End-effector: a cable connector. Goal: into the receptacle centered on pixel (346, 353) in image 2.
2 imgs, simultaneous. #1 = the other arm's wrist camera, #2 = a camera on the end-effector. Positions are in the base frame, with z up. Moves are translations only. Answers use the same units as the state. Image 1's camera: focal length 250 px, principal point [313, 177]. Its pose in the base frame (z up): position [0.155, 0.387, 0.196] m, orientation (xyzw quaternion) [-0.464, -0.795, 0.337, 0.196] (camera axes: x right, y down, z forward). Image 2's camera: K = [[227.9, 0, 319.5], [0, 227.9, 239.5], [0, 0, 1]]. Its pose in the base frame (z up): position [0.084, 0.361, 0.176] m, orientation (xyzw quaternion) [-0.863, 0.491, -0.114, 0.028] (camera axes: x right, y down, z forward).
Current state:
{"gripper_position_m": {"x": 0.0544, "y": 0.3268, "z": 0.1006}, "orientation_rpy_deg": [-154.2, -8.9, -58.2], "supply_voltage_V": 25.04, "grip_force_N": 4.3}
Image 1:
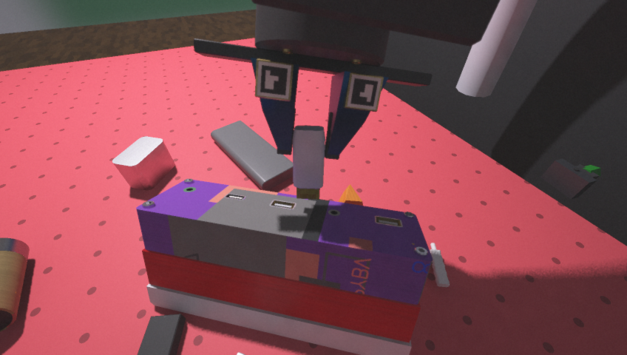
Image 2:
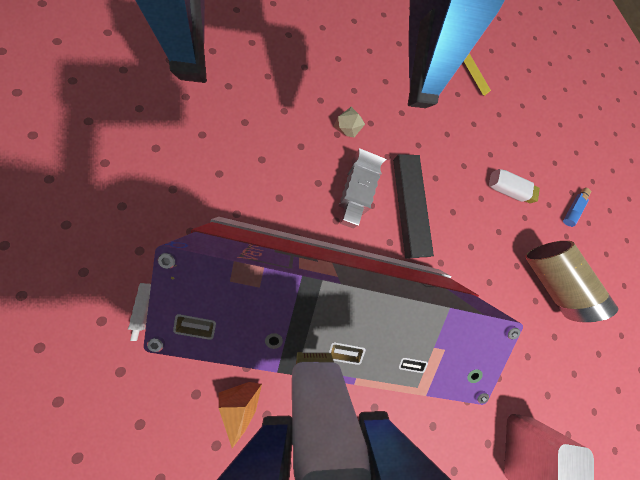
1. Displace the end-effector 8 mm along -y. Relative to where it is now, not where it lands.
{"x": 0.0000, "y": -0.0080, "z": 0.0000}

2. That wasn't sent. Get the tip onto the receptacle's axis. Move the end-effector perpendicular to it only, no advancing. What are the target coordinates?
{"x": 0.0582, "y": 0.3098, "z": 0.0999}
